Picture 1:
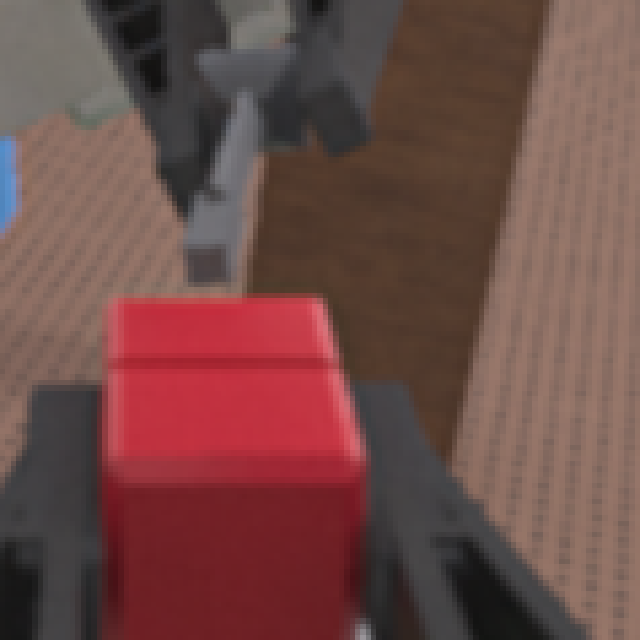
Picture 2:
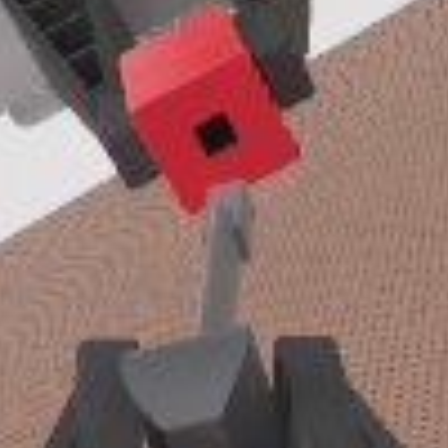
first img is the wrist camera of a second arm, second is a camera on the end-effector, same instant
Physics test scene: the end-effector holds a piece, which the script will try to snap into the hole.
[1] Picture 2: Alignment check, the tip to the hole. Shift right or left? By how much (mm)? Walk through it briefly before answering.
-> Tip at (232, 198), hole at (216, 134)
Gap along the axis ≈ 24.5 mm
Pushed straight in, it lands at (208, 131)
Its miss has a component of 6.0 px left
Scale that way ≈ 7.51 px/mm
Offset = 6.0 / 7.51 = 0.8 mm
Answer: 0.8 mm right
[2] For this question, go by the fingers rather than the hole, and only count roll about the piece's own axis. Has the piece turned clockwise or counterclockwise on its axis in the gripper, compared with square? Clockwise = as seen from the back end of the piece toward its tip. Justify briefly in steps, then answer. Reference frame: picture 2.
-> Across its tip, its midline runs from (214, 202) to (249, 193)
Square in the fingers, that would run from (213, 197) to (250, 199)
So it's rolled about 18° counterclockwise
Answer: counterclockwise
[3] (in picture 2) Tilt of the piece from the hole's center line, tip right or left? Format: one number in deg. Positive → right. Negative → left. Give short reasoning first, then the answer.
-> Tip at (232, 198)
50 mm back along its center line: (203, 435)
If it were straight, that would be at (308, 414)
The difference has a component of 106.1 px left
At about 11.76 px/mm, that's 106.1 / 11.76 = 9.0 mm
Its back end leans asin(9.0 / 50) = 10° that way, so its tip points right
Answer: +10
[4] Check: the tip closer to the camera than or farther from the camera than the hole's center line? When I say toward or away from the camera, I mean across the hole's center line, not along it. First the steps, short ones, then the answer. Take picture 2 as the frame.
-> Picture 2: tip at (232, 198), hole at (216, 134)
Picture 1: tip at (206, 266), hole at (212, 395)
Let g be the gap along the axis, d the offset away from picture 2's camera, and s the offset to the right in picture 2
s ≈ -0.8 mm
In picture 2 it looks 7.6 mm out along the axis: 0.34 g + 0.94 d + 0.01 s = 7.6
In picture 1 it looks 12.0 mm out along the axis: 0.46 g - 0.89 d - 0.03 s = 12.0
Solving: g = 24.5 mm, d = -0.8 mm
Answer: closer
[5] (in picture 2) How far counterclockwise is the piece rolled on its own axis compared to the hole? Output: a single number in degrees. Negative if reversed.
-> -10
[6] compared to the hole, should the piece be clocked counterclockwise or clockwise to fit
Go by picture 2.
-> counterclockwise
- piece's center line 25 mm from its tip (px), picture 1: (235, 166)
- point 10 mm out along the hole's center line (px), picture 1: (206, 342)
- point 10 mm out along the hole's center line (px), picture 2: (225, 160)
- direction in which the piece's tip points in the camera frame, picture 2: [0.11, -0.33, 0.94]
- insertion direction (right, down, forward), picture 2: [-0.07, -0.29, 0.95]
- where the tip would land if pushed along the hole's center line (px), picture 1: (220, 385)
